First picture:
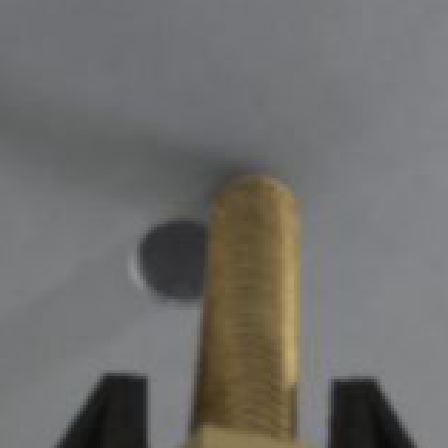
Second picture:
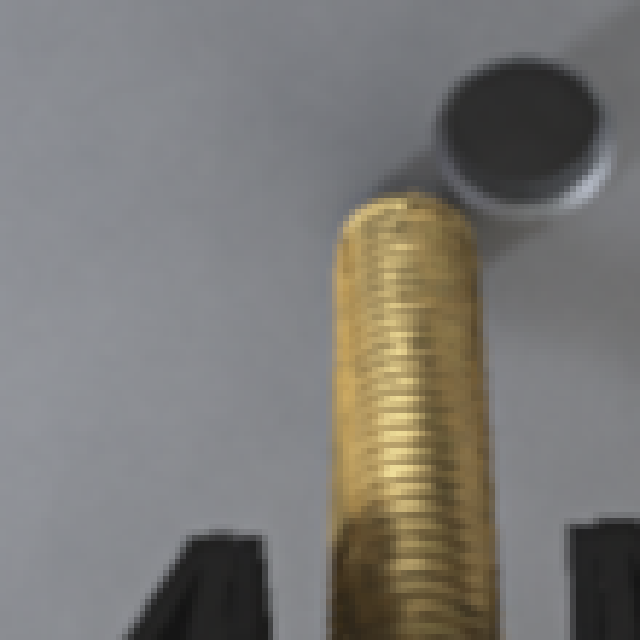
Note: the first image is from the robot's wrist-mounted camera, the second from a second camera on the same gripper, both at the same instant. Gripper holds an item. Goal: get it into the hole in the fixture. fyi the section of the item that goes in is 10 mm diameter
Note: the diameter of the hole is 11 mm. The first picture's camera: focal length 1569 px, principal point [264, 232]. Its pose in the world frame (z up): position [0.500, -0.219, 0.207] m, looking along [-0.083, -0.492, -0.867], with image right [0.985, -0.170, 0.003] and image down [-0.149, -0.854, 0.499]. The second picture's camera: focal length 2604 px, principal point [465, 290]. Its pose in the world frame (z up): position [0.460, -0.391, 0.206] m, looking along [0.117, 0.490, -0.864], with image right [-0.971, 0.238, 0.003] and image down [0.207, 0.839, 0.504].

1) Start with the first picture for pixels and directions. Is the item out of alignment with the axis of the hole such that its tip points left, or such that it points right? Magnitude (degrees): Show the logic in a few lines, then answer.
Tip at [255, 212]
30 mm back along its center line: [247, 354]
If it were straight, that would be at [254, 362]
The difference has a component of 7.9 px left
At about 10.17 px/mm, that's 7.9 / 10.17 = 0.8 mm
Its back end leans asin(0.8 / 30) = 2° that way, so its tip points right
Final answer: Right, 2°
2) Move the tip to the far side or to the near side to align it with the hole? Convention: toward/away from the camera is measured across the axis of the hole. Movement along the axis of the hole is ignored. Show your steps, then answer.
The first picture: tip at [255, 212], hole at [182, 264]
The second picture: tip at [407, 252], hole at [525, 139]
Let g be the gap along the axis, d the offset away from the first picture's camera, and s the offset to the right in the first picture
s ≈ 8.2 mm
In the first picture it looks -6.5 mm out along the axis: 0.52 g + 0.85 d - 0.04 s = -6.5
In the second picture it looks 7.4 mm out along the axis: 0.45 g - 0.89 d - 0.04 s = 7.4
Solving: g = 1.3 mm, d = -8.0 mm
Final answer: Far side
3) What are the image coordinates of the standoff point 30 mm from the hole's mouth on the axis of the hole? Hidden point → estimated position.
[169, 417]
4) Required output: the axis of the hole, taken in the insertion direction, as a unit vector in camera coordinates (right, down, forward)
[0.00, -0.50, 0.87]
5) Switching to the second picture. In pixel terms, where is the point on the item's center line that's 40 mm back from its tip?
[414, 619]
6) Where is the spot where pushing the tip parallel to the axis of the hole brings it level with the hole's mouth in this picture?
[407, 243]
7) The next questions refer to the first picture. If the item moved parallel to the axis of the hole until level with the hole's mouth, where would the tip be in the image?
[255, 207]
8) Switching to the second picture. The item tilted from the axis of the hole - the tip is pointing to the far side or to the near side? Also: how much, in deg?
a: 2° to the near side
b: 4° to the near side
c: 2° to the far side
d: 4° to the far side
a
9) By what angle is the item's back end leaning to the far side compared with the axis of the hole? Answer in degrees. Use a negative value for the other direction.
2
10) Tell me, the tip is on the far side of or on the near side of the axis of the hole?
Far side
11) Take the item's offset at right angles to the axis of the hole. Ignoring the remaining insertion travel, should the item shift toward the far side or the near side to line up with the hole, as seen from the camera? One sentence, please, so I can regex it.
It should shift toward the near side.
